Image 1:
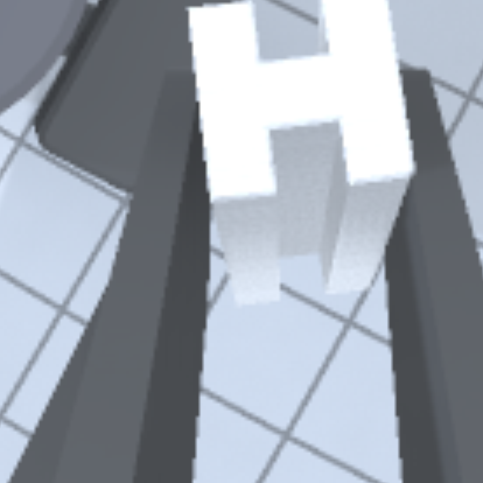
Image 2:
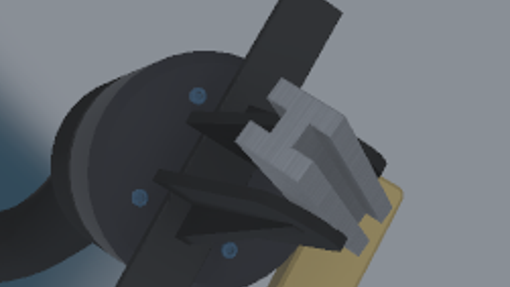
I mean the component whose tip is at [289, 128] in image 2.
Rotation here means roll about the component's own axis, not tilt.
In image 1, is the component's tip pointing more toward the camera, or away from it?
Away
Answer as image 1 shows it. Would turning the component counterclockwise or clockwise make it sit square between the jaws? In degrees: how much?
Clockwise, 8°
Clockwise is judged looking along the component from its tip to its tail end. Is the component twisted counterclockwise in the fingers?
No
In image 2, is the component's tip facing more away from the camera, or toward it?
Toward
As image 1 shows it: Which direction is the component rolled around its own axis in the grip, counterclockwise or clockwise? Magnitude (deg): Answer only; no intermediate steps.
Counterclockwise, 8°
